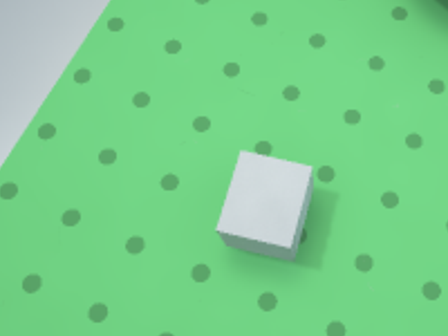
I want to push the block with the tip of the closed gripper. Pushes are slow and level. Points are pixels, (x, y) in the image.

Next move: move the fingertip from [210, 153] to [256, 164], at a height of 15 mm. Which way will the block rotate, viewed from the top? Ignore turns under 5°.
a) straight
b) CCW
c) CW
c

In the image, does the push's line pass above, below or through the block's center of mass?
Above it

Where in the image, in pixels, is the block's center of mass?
[268, 207]
